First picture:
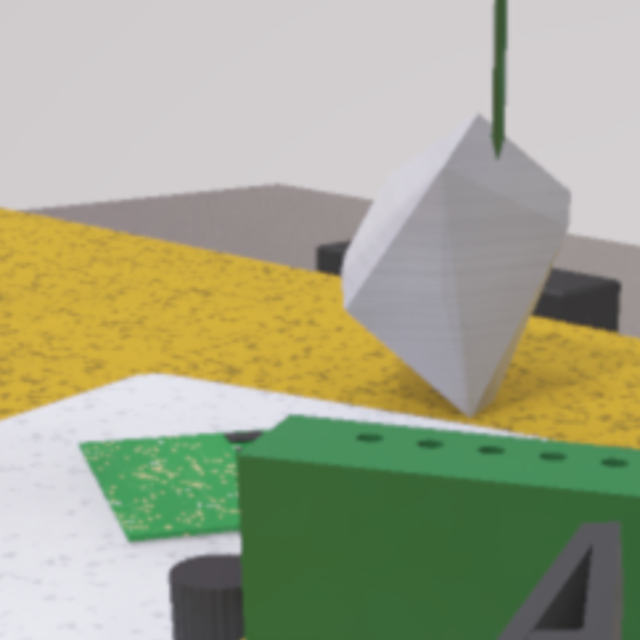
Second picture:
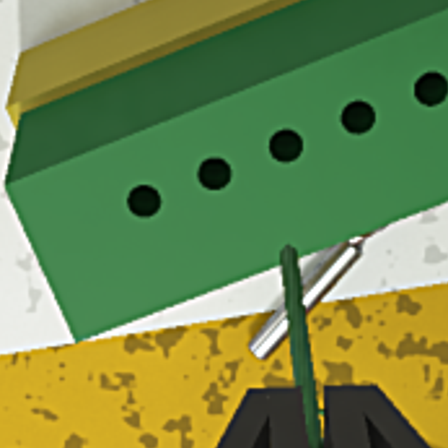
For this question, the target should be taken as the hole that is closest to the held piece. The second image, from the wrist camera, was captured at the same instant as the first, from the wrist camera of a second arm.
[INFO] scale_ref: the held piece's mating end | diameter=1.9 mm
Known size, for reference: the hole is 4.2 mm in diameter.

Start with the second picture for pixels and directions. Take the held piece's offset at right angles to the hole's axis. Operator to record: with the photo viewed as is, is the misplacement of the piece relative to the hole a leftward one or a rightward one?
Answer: Leftward
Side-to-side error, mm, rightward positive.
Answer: -1.3 mm
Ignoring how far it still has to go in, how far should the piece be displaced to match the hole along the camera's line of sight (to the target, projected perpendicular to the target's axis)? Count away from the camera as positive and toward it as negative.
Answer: +2.5 mm
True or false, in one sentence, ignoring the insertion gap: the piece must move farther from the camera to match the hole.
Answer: True, it must move farther from the camera.
